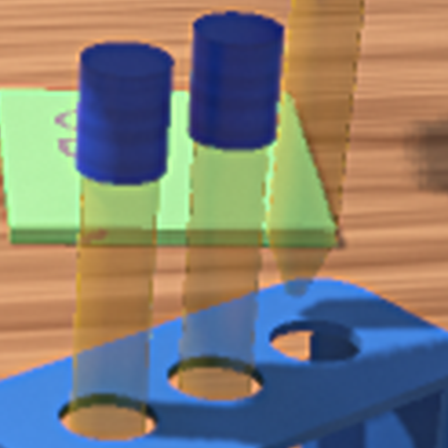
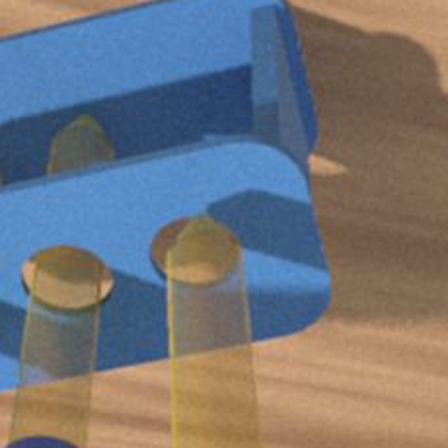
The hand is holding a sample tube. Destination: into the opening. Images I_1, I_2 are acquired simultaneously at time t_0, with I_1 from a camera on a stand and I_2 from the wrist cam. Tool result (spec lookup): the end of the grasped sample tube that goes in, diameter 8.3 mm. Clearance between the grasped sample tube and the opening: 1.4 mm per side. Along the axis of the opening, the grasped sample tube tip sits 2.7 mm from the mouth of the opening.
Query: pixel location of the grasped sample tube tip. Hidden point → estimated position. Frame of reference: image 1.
(294, 293)
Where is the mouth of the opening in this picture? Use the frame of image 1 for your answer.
(316, 340)
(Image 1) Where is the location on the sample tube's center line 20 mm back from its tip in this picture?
(312, 136)
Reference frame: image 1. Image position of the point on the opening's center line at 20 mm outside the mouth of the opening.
(329, 184)
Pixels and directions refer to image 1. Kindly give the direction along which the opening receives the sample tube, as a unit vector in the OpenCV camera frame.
[-0.04, 0.91, 0.41]
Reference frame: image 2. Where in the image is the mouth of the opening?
(195, 254)
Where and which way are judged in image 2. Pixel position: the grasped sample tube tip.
(201, 219)
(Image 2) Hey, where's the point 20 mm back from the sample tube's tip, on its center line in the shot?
(209, 336)
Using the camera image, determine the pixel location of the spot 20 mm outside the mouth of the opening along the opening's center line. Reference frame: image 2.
(193, 372)
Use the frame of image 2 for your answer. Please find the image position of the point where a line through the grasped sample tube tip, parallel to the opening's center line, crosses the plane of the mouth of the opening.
(202, 205)
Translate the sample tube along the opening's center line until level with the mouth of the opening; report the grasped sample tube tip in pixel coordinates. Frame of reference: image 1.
(293, 314)
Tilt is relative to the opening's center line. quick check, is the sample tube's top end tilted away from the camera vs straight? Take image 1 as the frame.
yes
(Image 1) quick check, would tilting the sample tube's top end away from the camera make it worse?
yes
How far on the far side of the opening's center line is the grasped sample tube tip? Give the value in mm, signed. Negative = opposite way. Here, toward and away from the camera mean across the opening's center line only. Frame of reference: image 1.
+6
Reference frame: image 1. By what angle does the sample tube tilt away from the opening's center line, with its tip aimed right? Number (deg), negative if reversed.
-2
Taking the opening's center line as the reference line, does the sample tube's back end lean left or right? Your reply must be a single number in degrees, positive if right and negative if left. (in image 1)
+2
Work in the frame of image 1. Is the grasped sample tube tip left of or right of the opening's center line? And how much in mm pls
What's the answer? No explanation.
3 mm left
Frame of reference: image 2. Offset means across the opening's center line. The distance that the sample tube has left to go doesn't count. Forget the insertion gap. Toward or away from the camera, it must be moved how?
Away from the camera
